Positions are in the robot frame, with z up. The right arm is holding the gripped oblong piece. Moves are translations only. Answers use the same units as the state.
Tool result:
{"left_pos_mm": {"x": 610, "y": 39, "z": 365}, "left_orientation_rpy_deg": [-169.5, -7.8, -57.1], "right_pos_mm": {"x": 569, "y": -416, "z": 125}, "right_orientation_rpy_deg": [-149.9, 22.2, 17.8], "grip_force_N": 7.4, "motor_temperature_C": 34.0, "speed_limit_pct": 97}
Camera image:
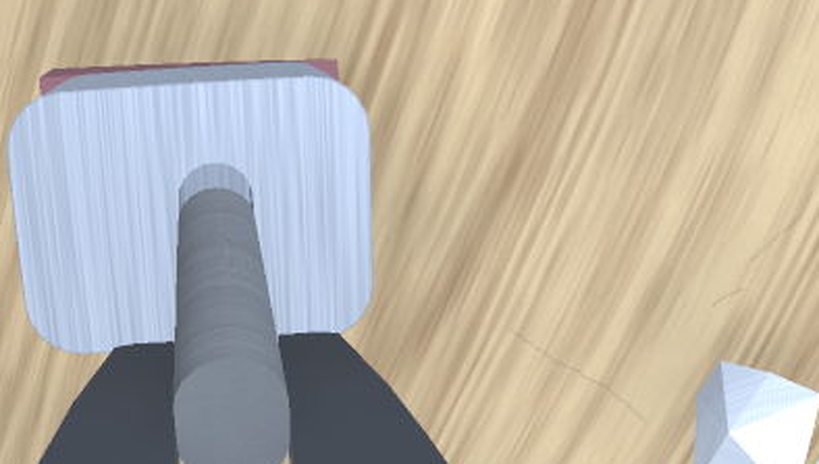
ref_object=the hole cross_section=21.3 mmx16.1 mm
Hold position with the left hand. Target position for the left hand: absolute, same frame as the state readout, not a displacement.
{"x": 610, "y": 39, "z": 365}
